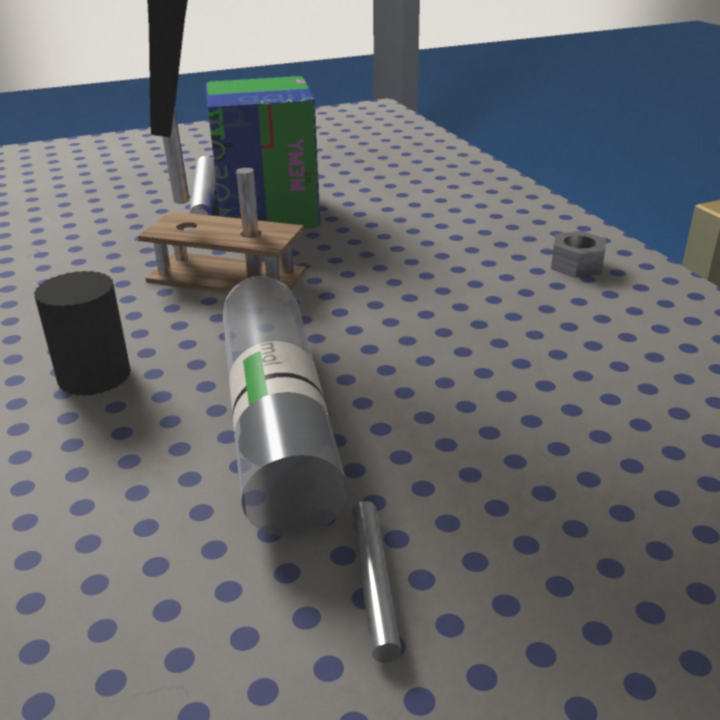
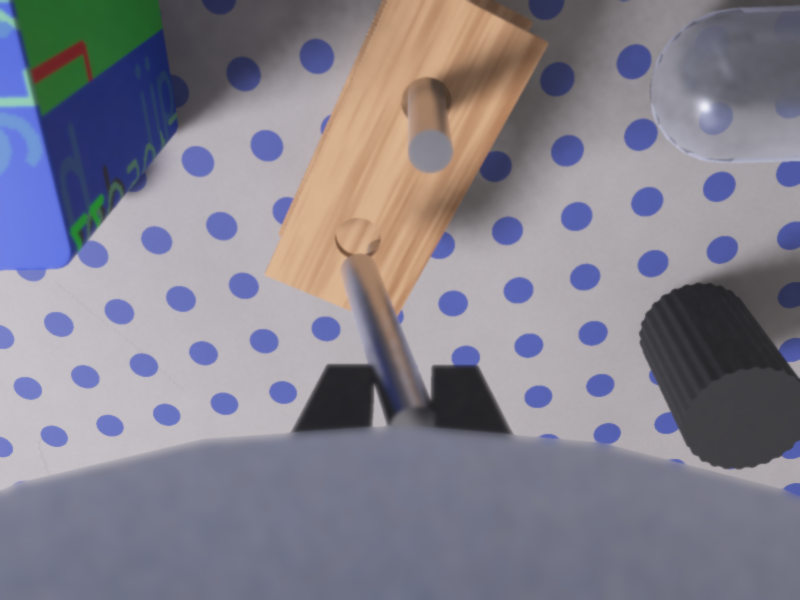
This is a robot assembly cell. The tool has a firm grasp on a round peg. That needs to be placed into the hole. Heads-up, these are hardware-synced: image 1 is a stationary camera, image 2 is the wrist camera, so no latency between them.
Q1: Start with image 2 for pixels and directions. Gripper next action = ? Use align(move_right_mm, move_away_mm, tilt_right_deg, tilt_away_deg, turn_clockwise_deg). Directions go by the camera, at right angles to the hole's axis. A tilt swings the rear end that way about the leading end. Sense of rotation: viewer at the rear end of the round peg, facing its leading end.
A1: align(-0.7, -0.4, -12, 1, 0)
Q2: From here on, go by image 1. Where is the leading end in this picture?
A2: (181, 199)
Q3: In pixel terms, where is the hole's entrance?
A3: (186, 226)
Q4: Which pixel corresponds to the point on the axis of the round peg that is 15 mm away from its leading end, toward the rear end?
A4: (175, 164)
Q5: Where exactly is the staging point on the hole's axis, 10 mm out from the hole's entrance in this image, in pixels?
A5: (183, 201)
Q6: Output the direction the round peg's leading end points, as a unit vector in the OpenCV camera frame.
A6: [-0.01, 0.72, 0.70]
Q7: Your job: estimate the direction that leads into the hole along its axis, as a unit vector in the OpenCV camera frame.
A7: [0.02, 0.84, 0.54]
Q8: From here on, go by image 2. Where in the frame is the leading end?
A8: (358, 270)
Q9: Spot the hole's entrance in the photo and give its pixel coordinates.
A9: (358, 239)
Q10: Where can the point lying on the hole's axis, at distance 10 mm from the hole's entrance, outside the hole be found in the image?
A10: (354, 265)
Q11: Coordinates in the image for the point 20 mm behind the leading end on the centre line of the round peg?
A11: (381, 333)
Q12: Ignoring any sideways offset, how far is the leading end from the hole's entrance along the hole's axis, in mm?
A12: 11 mm
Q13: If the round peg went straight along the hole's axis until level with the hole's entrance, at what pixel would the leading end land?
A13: (361, 241)
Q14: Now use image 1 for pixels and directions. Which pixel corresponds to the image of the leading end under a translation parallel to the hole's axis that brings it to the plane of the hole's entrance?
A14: (185, 227)
